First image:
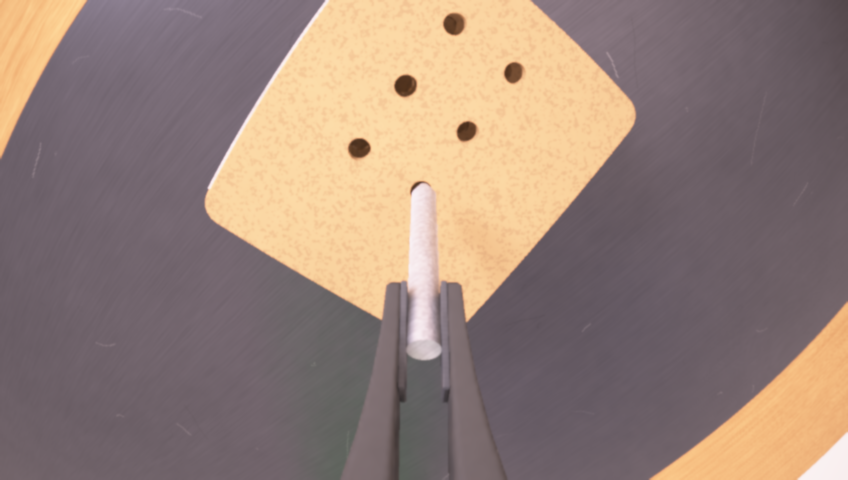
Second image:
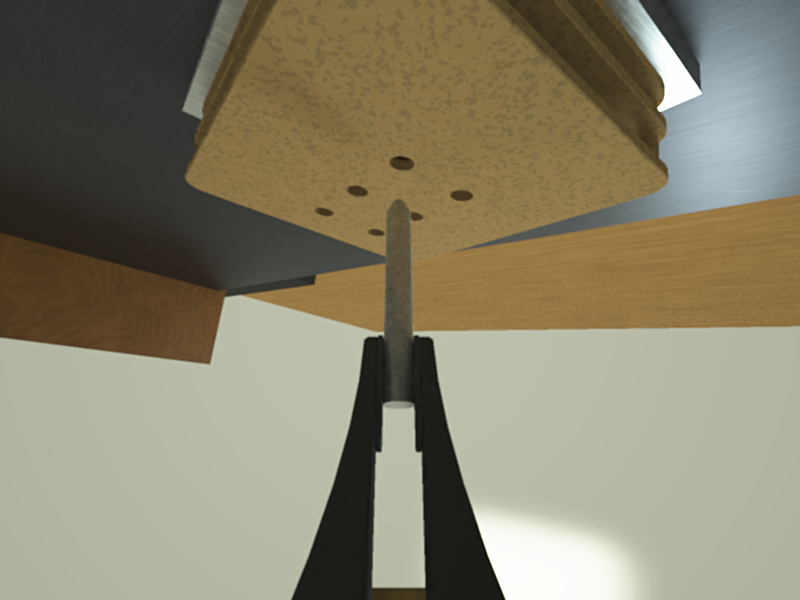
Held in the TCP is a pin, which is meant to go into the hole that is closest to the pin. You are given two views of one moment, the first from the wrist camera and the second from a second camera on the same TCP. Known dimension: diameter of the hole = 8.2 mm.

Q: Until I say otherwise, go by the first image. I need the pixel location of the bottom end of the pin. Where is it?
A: (423, 187)

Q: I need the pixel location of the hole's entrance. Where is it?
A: (421, 191)

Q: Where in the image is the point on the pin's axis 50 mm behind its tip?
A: (423, 299)

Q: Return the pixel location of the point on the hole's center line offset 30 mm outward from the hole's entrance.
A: (432, 222)

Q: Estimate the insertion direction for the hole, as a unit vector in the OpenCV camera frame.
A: [-0.12, -0.42, 0.90]

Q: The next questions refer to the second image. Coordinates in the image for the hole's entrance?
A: (401, 163)

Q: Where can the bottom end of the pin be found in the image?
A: (398, 203)

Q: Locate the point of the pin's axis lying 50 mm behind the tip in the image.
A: (398, 346)

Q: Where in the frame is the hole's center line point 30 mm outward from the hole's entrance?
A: (390, 252)

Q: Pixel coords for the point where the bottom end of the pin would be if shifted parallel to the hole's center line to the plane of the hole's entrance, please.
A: (402, 172)

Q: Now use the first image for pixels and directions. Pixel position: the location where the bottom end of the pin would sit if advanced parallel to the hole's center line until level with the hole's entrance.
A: (420, 178)

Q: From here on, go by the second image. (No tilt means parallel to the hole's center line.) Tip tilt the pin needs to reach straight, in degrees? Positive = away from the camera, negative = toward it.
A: -15.9°

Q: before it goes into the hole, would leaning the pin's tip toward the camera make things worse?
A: no

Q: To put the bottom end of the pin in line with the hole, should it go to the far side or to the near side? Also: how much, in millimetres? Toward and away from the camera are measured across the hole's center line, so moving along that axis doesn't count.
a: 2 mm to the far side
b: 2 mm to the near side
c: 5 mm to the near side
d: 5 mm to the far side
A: c

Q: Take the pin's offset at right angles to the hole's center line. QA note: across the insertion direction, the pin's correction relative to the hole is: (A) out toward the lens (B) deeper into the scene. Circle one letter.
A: A

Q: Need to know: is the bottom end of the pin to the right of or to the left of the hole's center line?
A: Right

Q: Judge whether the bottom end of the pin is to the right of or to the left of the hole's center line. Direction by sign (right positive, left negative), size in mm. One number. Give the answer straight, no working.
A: +1

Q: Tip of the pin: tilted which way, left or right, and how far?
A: 5.5° to the left

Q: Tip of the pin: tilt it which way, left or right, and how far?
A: 5.5° to the right

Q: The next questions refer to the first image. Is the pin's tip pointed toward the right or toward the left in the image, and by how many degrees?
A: Toward the right, 11.1°
